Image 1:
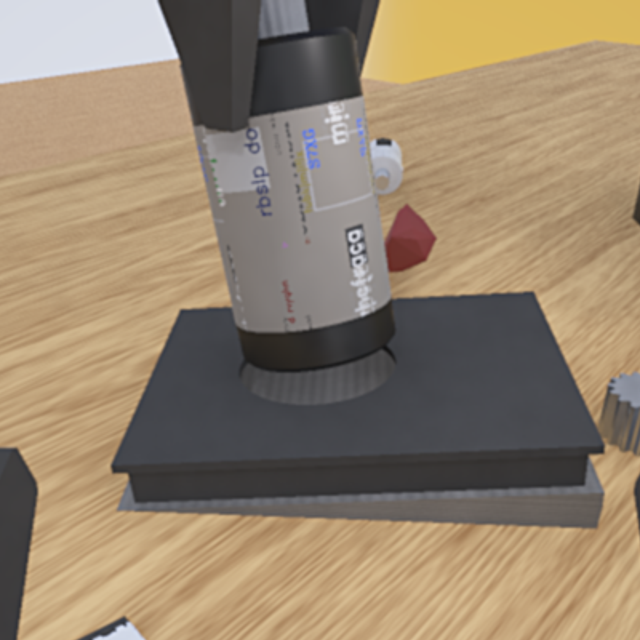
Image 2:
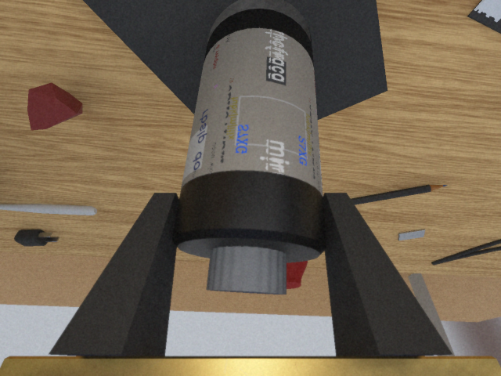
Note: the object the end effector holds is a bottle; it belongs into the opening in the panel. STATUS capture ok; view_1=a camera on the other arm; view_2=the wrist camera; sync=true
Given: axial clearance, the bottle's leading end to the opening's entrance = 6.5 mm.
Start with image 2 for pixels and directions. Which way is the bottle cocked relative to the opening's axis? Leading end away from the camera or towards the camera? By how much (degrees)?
towards, 9.0 degrees

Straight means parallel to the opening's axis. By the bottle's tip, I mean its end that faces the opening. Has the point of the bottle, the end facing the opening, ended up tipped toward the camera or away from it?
Toward the camera

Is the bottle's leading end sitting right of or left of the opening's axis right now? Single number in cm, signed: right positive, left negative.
-0.02

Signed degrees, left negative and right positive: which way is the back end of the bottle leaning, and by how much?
-6.0°

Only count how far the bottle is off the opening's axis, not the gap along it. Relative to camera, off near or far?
Near

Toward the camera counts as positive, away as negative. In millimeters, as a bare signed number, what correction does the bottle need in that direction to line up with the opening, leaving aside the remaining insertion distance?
-1.5
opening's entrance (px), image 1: (317, 364)
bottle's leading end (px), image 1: (320, 347)
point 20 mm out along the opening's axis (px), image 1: (312, 309)
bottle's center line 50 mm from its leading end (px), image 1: (292, 191)
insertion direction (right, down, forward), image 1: [0.06, 0.84, 0.54]
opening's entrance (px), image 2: (259, 57)
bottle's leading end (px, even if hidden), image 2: (259, 61)
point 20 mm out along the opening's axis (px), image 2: (261, 80)
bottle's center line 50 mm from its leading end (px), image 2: (254, 149)
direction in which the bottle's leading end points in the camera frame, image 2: [0.05, -0.91, 0.40]
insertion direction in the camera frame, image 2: [-0.03, -0.83, 0.55]
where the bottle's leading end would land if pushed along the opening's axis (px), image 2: (258, 54)
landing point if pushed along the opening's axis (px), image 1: (321, 364)
